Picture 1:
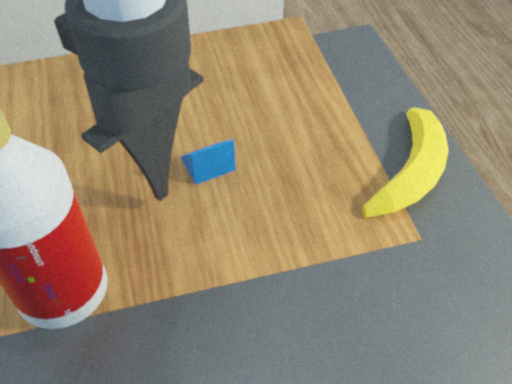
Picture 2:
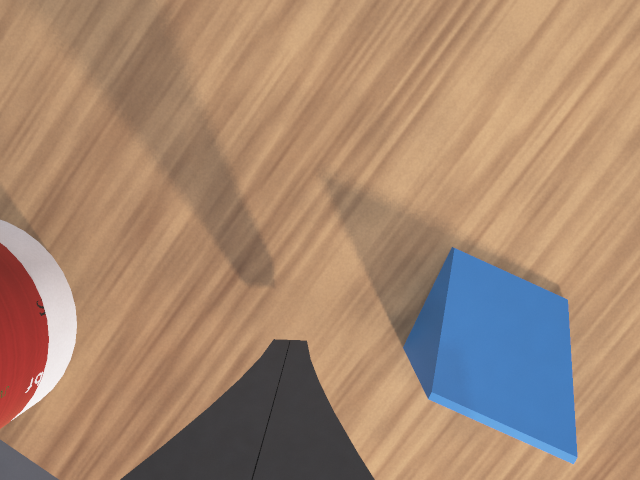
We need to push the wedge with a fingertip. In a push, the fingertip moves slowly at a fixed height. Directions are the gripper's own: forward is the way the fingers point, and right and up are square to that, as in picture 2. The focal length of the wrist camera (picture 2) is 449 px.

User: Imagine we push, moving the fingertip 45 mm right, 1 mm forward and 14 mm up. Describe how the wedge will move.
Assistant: It slides, and turns clockwise by about 20° (seen from above).
